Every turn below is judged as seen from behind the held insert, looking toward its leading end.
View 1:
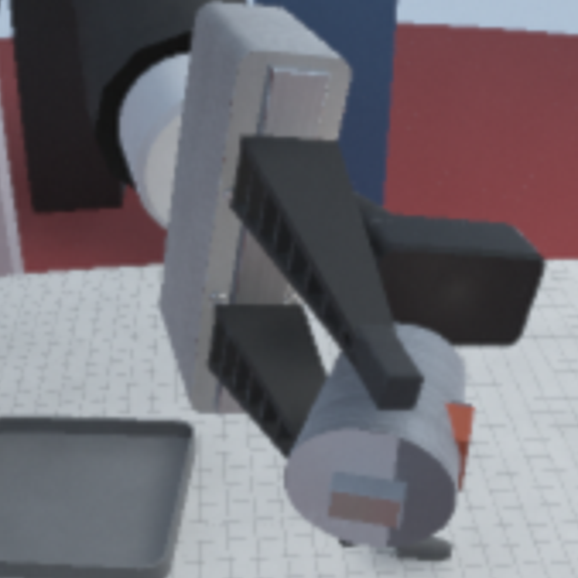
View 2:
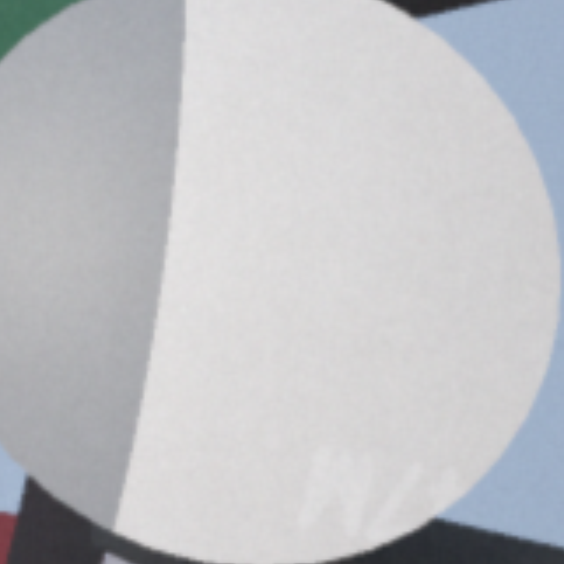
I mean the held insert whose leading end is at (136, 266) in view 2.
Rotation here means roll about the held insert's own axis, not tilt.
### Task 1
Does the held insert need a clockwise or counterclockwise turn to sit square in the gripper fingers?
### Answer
Counterclockwise

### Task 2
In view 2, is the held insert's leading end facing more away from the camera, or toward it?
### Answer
Away
